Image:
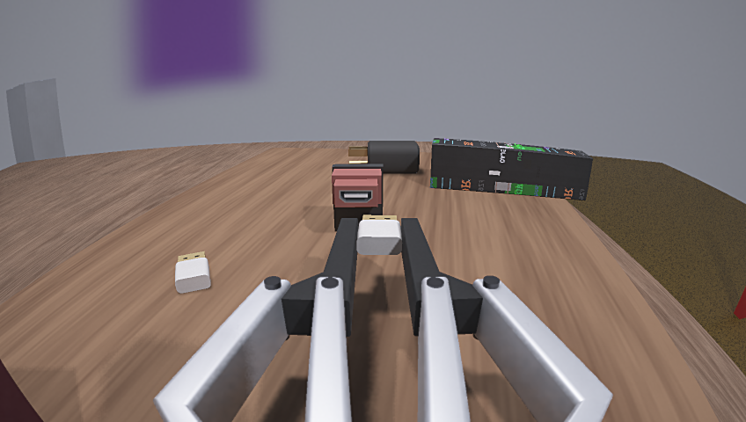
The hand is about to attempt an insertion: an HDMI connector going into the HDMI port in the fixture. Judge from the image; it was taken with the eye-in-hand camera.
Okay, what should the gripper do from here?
Swing the HDMI connector's rear end 3 degrees away from the viewer, pivoting on its tip. Move the HDMI connector 11.2 mm to the left and 2.5 mm toward the viewer. Then slide it straight in.
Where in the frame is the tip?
(379,220)
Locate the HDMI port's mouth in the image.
(355,196)
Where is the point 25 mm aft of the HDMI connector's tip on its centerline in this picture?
(379,244)
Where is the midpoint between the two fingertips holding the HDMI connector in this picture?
(379,232)
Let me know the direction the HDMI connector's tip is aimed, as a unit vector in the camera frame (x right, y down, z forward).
[0.02, -0.32, 0.95]
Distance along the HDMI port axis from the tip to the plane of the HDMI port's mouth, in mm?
21.6 mm
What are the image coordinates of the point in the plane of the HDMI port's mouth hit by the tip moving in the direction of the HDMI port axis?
(379,202)
